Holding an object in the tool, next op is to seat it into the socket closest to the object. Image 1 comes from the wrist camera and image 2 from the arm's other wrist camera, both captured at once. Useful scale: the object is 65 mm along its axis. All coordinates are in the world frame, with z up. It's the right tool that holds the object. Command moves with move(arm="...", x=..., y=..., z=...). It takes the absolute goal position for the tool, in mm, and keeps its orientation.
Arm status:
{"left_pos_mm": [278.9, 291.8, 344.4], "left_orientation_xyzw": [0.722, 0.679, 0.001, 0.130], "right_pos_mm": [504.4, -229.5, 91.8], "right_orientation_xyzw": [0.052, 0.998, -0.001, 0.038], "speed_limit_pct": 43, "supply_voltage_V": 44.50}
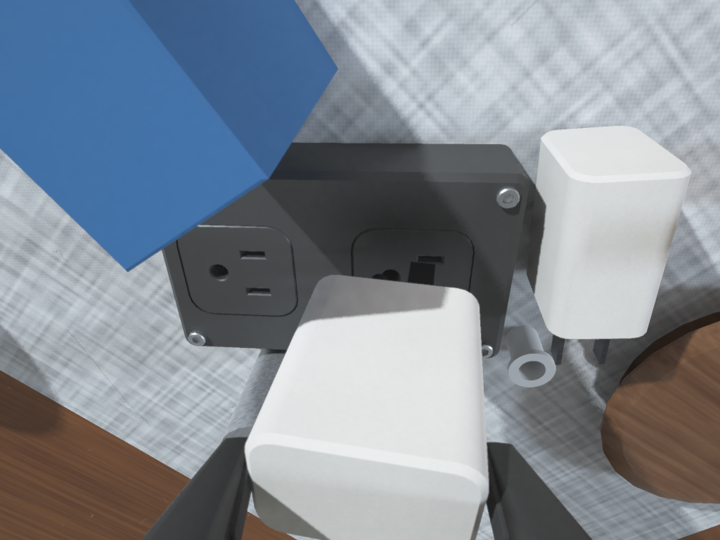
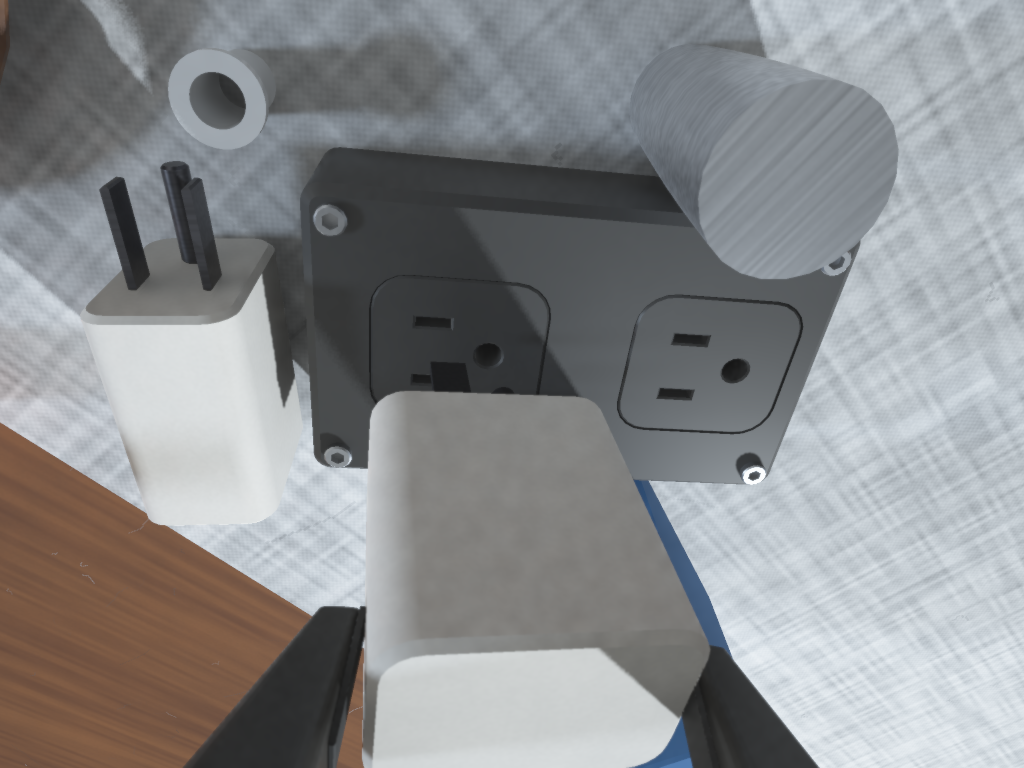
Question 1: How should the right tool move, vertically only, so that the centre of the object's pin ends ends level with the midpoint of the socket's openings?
move(arm="right", x=504.4, y=-229.5, z=83.6)
